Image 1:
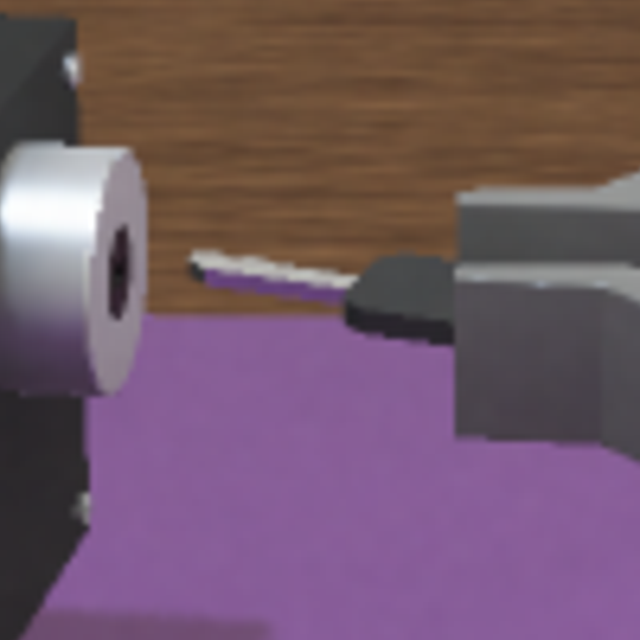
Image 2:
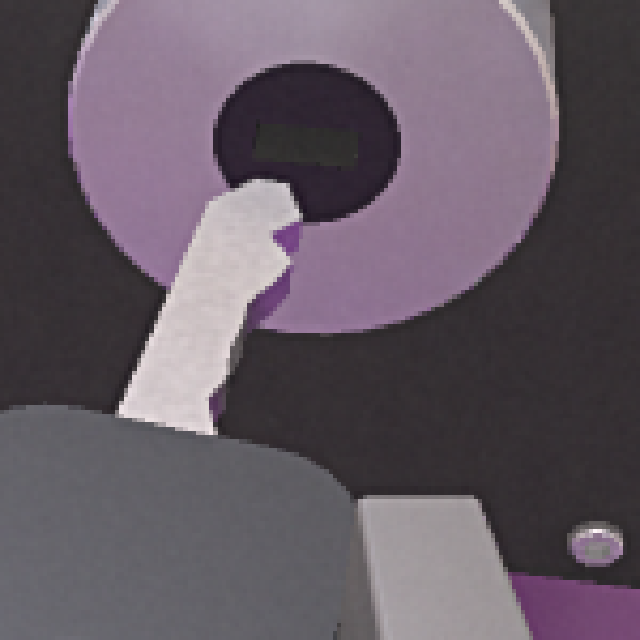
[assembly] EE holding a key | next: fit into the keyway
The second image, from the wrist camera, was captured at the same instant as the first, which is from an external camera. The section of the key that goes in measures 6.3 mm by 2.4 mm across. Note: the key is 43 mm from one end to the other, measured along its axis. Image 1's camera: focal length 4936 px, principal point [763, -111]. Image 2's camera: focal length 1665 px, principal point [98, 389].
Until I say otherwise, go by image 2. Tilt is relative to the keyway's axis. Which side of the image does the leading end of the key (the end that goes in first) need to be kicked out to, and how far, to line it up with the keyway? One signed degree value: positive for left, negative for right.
7°
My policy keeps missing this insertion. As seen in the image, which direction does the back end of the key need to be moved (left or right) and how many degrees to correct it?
Right, 7 degrees
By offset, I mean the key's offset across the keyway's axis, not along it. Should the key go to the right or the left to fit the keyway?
It should go to the right.
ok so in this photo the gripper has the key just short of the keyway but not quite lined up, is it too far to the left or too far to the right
too far to the left
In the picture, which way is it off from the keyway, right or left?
left
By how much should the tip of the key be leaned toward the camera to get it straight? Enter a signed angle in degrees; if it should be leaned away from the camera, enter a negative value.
-3°
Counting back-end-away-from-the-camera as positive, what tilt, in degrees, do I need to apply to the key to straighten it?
-3 degrees
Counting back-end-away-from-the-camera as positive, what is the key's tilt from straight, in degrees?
3 degrees
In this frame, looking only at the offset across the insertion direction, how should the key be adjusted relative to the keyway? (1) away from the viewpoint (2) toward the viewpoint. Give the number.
1
